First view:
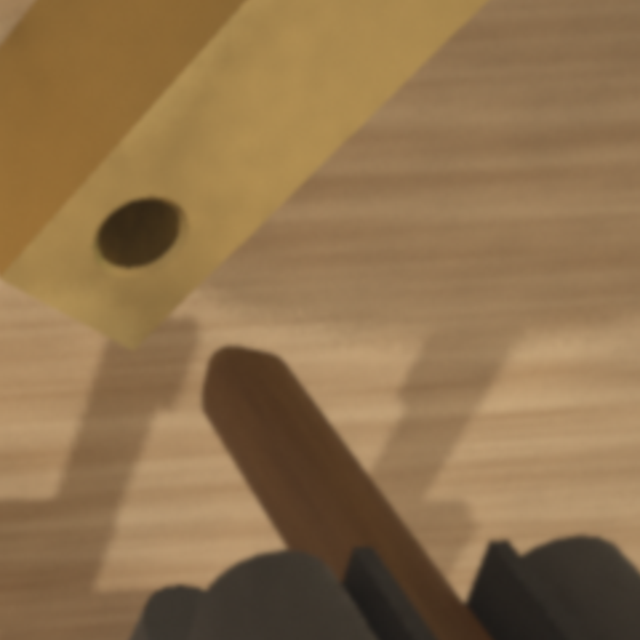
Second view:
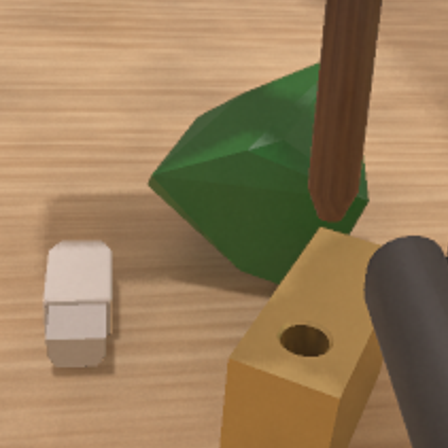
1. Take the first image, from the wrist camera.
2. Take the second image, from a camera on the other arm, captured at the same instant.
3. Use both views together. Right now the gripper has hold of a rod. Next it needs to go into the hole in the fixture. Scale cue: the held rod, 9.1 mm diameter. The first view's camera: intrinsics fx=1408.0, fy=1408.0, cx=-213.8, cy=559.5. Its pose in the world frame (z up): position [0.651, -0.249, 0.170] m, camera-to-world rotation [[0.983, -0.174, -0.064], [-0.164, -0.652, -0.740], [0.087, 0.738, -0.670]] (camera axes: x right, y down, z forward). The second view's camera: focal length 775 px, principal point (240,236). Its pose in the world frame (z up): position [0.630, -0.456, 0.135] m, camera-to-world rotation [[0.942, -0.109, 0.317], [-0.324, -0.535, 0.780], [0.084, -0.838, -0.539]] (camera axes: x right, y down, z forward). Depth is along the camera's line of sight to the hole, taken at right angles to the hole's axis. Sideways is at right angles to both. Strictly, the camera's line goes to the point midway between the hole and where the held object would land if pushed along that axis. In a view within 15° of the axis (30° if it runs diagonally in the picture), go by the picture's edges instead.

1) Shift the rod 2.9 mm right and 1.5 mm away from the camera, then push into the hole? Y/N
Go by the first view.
No. That move goes the wrong way. Tilt the rod's back end 5° left and 9° away from the camera, pivoting on its tip. Shift the rod 2.9 mm left and 1.5 mm away from the camera. Then slide it straight in.
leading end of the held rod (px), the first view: (227,363)
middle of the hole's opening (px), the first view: (140,238)
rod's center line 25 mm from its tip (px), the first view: (323,505)
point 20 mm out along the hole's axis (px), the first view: (188,348)
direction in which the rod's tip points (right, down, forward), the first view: [-0.09, -0.61, 0.79]
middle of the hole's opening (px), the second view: (305,337)
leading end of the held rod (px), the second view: (329,217)
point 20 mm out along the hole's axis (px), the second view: (319,253)
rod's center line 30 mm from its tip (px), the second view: (348,49)
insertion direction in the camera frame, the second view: [-0.08, 0.84, 0.54]
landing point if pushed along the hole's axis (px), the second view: (310,328)
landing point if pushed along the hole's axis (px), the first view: (160,217)
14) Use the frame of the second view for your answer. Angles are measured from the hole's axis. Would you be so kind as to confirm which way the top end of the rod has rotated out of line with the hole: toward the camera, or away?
Away
